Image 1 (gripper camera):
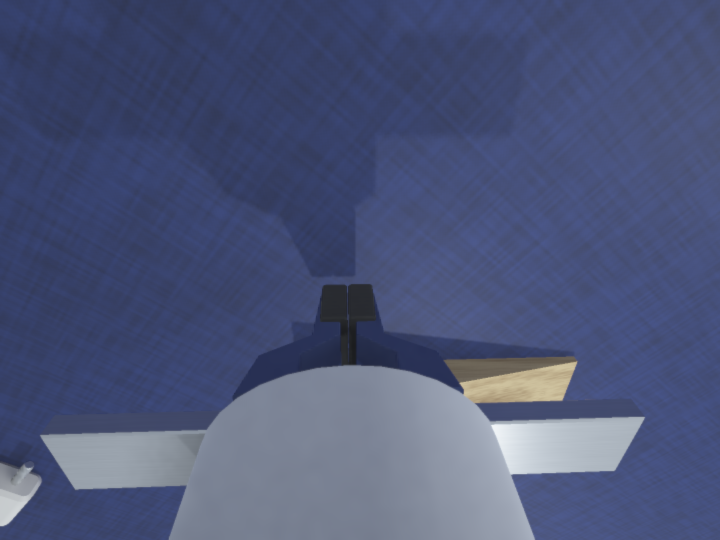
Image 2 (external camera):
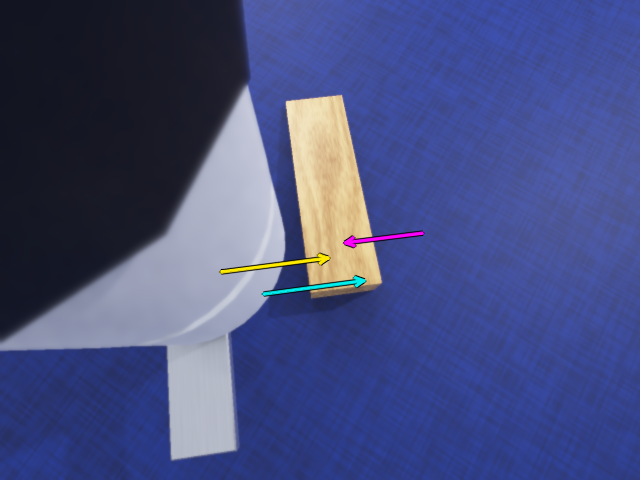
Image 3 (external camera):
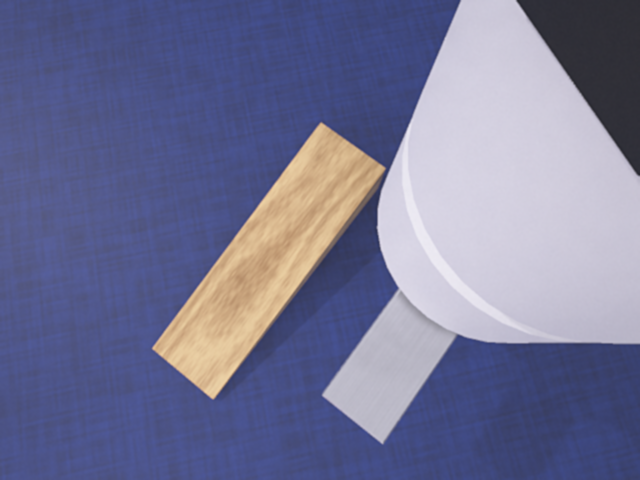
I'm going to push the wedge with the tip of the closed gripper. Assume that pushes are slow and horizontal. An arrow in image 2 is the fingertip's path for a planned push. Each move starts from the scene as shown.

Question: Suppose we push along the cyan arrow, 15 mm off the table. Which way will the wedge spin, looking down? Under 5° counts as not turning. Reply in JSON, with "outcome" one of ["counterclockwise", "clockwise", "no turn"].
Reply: {"outcome": "counterclockwise"}

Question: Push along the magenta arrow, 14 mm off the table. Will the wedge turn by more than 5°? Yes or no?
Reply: Yes
